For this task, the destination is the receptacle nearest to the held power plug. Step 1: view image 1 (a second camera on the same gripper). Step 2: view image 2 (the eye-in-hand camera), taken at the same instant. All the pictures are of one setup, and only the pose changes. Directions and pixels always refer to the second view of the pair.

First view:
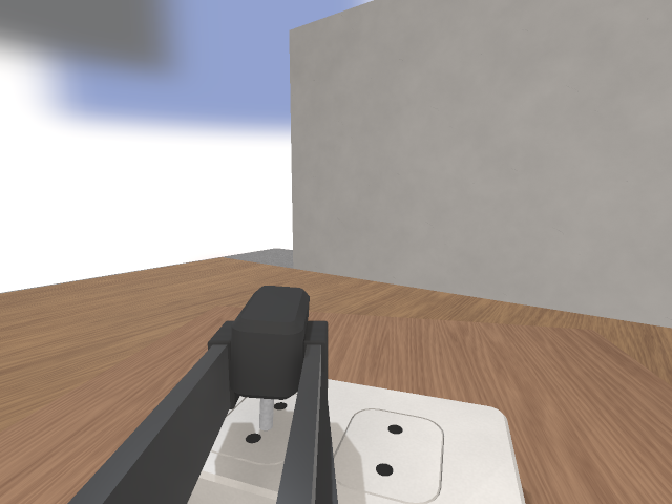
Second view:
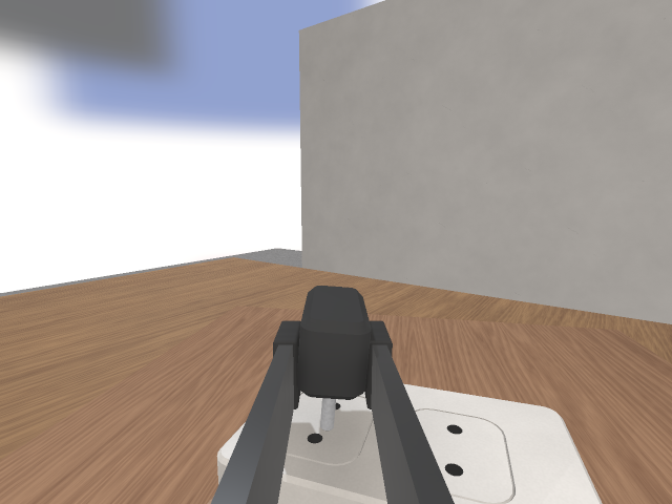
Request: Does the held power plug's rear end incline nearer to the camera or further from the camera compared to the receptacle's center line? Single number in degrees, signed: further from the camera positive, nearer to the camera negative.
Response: -1.9
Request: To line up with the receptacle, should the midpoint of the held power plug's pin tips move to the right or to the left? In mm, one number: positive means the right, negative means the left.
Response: -1
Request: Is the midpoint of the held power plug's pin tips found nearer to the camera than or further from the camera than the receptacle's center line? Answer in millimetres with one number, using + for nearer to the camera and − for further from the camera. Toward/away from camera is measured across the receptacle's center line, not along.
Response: -2
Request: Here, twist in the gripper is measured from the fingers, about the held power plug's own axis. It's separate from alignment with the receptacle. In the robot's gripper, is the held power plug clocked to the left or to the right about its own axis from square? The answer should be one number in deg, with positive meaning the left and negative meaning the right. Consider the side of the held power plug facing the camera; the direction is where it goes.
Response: 0.1
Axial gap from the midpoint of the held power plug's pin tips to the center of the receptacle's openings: 3 mm

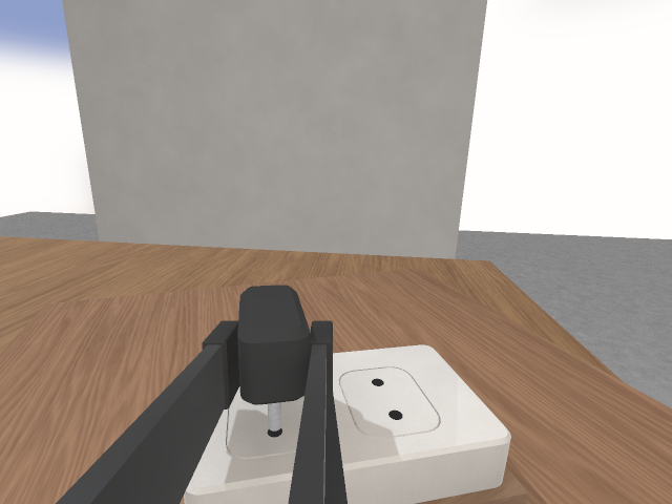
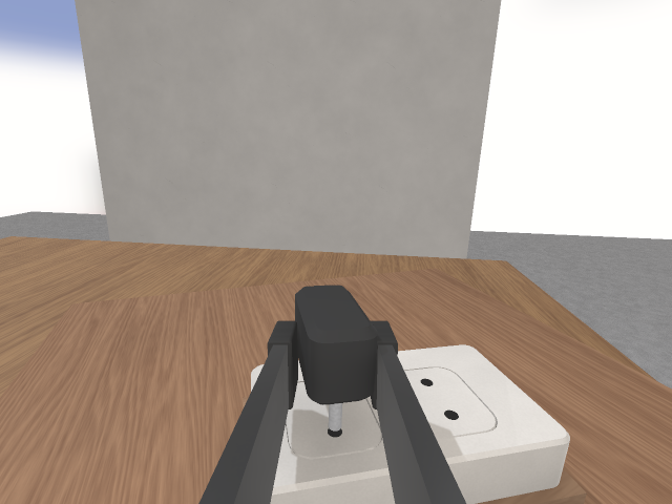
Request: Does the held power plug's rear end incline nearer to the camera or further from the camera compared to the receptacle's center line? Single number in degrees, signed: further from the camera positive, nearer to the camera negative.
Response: 0.6
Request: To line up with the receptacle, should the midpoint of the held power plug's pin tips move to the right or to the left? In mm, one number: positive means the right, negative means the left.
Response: 0
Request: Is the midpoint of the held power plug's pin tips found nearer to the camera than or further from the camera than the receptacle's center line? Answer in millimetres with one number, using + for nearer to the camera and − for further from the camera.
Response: 0
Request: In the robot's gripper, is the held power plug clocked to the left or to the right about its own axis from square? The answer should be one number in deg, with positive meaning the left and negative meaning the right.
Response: -12.5
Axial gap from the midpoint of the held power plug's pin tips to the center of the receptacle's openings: 1 mm

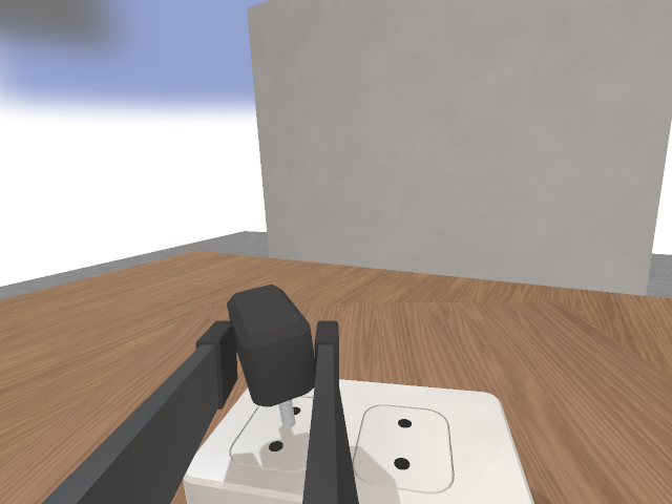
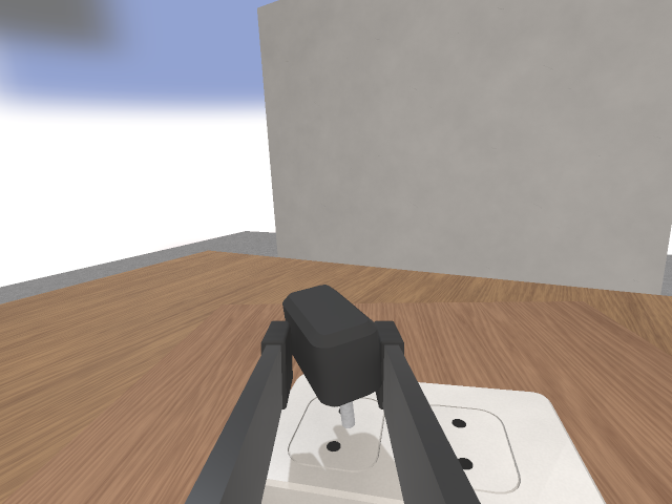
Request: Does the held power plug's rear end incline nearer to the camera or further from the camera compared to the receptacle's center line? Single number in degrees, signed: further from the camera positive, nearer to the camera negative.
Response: -4.6
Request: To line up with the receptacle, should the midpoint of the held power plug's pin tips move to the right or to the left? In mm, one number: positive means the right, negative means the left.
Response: 0
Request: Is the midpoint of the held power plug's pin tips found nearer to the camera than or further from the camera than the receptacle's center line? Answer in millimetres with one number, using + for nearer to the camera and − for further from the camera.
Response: 2
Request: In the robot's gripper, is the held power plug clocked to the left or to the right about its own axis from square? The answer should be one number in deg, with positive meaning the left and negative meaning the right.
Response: -22.5
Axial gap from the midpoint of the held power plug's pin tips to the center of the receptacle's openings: 10 mm
